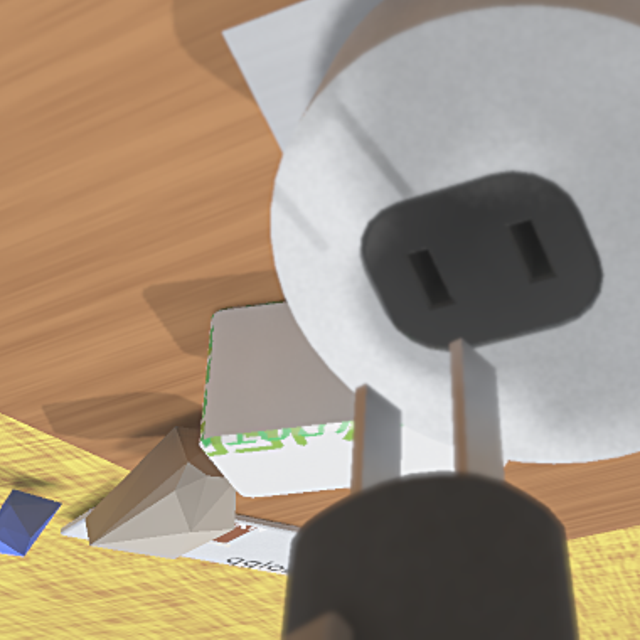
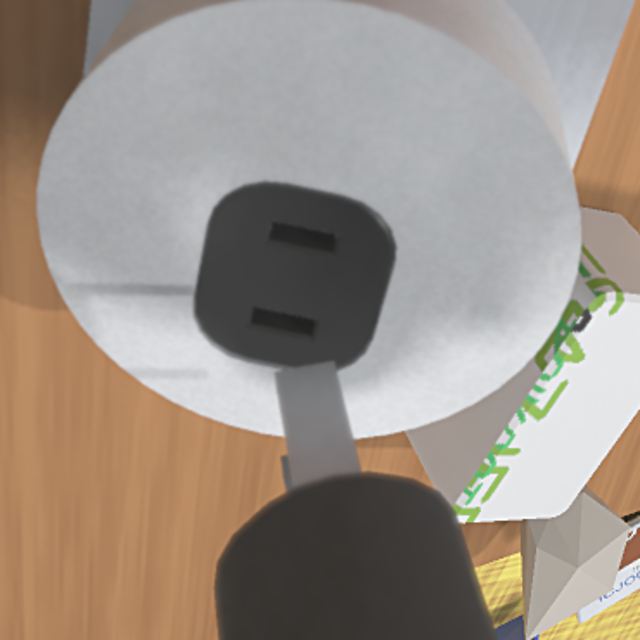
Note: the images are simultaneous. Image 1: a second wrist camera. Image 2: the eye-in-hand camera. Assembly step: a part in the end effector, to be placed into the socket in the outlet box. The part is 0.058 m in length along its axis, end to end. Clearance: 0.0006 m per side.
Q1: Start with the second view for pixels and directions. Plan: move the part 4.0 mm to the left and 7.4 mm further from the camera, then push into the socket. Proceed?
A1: Not yet. That move goes the wrong way. Swing the part's tail end 16° to the left, pivoting on its tip. Twist it 13° clockwise, as seen from its tail end. Move the part 4.0 mm to the left and 7.4 mm nearer to the camera. Then slide it straight in.
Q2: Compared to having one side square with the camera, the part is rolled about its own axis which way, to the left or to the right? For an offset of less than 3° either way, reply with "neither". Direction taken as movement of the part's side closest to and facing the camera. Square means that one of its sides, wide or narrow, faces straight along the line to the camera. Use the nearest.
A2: right
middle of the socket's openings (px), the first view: [479, 265]
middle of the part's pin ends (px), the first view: [424, 375]
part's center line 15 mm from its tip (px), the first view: [426, 510]
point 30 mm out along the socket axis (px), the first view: [452, 462]
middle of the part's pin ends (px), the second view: [306, 412]
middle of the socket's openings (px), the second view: [292, 282]
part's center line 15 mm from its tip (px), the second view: [332, 536]
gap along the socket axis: 11.4 mm
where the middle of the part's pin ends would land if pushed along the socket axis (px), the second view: [317, 336]
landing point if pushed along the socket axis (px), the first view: [437, 310]
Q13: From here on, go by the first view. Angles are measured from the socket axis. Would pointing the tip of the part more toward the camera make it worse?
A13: Yes
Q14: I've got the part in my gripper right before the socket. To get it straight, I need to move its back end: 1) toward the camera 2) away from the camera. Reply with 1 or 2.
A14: 1
